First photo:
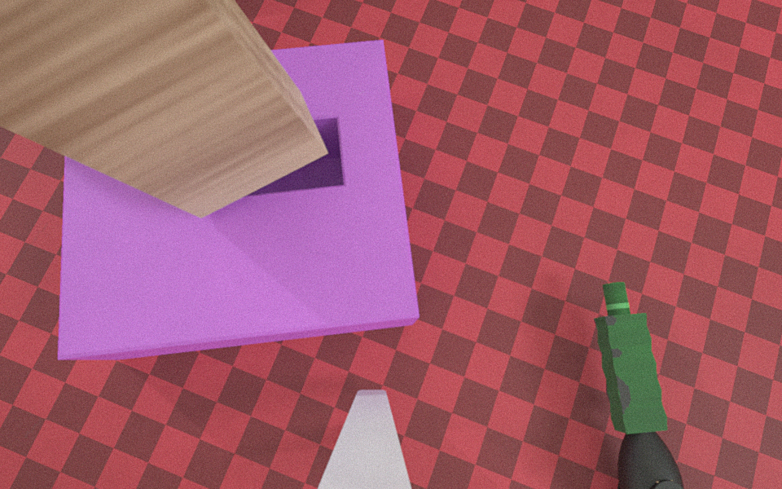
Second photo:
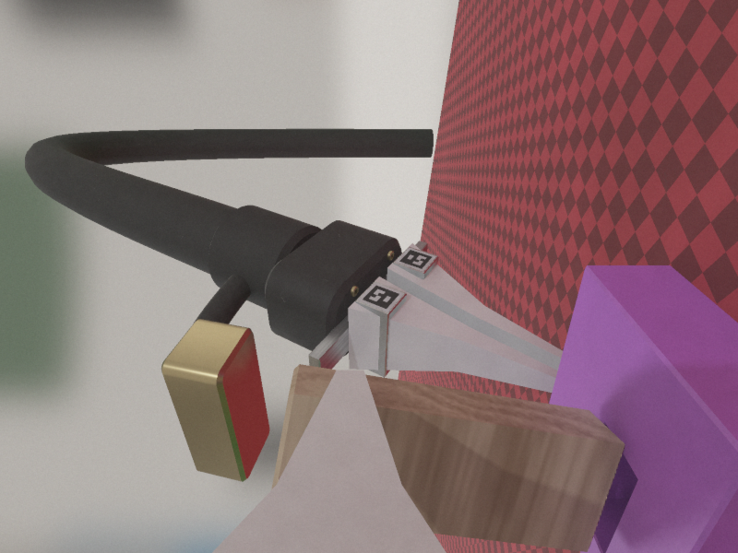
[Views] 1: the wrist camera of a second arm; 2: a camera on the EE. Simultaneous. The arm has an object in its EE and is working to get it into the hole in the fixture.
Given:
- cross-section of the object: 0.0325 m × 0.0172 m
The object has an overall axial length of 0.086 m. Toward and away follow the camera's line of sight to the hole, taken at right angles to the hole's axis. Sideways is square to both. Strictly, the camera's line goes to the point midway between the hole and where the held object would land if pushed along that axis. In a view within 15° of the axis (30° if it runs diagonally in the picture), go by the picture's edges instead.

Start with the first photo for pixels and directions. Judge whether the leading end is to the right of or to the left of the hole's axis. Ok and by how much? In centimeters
0.35 cm left
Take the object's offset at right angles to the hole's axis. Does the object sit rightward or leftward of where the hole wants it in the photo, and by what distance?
Leftward, 3.5 mm
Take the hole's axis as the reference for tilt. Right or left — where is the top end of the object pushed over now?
It is pushed over to the left.
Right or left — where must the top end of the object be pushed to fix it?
It must be pushed to the right.
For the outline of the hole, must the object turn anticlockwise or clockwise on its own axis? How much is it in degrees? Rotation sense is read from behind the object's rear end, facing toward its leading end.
17° clockwise
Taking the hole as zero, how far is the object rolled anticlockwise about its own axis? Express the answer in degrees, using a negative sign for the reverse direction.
17
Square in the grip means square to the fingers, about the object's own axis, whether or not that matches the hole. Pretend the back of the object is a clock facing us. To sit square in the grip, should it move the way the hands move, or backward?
It should move the way the hands move, 5°.
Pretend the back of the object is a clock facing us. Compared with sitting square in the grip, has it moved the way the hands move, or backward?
It has moved backward, 5°.
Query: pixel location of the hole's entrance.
(271, 156)
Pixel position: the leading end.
(253, 156)
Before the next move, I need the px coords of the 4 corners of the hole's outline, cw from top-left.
(200, 129), (336, 116), (343, 184), (203, 199)
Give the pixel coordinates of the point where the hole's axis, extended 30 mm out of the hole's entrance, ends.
(234, 89)
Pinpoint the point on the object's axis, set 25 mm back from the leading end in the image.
(190, 104)
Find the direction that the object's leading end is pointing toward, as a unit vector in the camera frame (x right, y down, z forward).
[0.19, 0.21, 0.96]
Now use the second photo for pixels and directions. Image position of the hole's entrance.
(603, 490)
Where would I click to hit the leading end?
(592, 478)
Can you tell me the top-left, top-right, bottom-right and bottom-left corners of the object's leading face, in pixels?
(593, 416), (625, 446), (590, 545), (564, 506)
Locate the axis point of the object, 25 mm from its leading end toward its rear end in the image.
(507, 466)
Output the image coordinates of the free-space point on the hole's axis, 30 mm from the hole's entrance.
(496, 490)
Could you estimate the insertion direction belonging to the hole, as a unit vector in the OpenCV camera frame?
[1.00, 0.00, 0.00]
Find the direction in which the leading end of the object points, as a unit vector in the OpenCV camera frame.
[0.98, 0.18, 0.11]
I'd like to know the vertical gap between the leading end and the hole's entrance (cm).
0.36
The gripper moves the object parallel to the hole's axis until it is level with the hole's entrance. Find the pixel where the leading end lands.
(605, 478)
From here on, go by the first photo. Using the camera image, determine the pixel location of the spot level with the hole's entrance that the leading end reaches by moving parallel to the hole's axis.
(257, 162)
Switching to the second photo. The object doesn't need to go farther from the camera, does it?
Yes, it does.
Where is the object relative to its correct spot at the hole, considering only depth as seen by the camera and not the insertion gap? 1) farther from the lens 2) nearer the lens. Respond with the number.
2
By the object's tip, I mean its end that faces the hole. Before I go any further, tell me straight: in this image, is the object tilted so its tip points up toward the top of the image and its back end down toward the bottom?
No
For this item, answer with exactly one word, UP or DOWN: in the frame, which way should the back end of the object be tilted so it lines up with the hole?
DOWN
